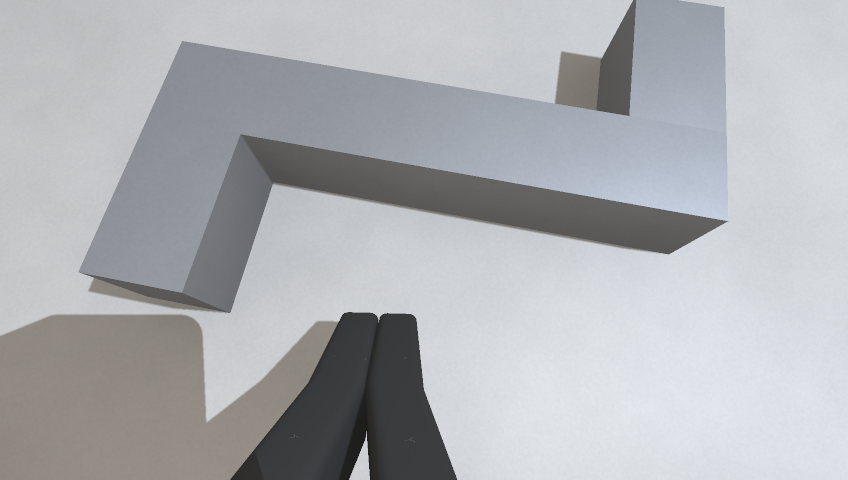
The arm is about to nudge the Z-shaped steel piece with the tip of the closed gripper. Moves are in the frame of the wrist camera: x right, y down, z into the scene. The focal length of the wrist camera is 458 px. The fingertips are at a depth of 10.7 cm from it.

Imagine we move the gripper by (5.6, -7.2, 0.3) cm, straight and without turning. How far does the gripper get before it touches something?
About 4.2 cm
